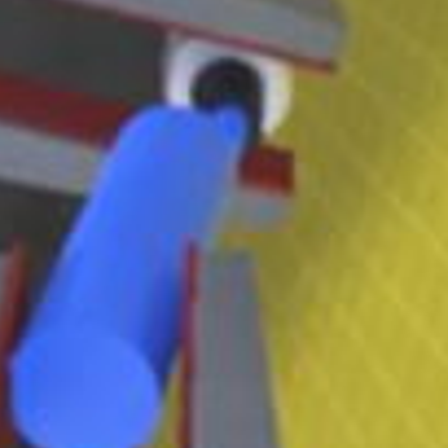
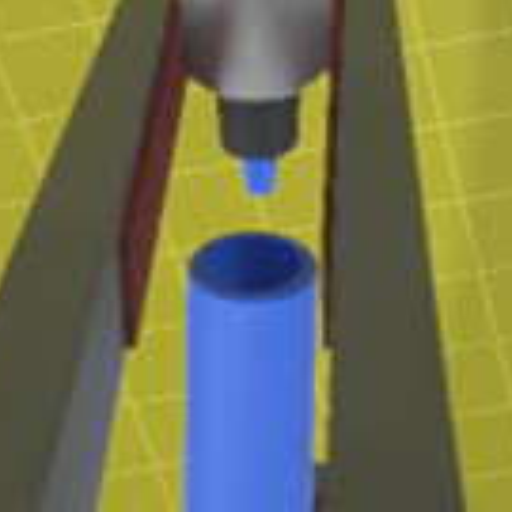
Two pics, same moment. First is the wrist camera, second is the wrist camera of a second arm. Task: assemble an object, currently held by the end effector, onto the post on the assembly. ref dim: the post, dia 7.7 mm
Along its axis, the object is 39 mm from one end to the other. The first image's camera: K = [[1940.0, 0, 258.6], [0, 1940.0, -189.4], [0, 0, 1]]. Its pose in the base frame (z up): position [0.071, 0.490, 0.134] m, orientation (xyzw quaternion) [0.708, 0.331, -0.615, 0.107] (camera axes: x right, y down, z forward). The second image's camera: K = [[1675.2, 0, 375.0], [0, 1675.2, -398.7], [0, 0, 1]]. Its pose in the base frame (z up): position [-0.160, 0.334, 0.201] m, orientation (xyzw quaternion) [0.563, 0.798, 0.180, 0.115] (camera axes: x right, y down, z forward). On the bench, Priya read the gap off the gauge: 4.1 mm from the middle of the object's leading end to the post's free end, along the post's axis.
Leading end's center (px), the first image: (177, 161)
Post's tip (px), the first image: (228, 150)
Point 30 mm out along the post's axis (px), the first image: (229, 318)
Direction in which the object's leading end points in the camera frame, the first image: [0.13, -0.26, 0.96]
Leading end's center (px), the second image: (252, 263)
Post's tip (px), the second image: (260, 187)
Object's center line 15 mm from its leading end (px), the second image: (249, 421)
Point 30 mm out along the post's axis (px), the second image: (267, 459)
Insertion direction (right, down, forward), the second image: [0.00, -0.95, -0.30]
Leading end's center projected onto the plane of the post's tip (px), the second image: (251, 222)
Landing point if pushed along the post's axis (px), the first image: (178, 141)
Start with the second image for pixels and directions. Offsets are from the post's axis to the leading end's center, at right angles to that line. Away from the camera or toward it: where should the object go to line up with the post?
Away from it
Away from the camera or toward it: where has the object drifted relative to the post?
Toward it
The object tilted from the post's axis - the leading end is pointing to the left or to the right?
Right
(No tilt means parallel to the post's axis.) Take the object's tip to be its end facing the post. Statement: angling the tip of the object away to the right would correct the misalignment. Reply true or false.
false
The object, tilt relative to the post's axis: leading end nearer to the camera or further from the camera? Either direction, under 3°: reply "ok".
Further
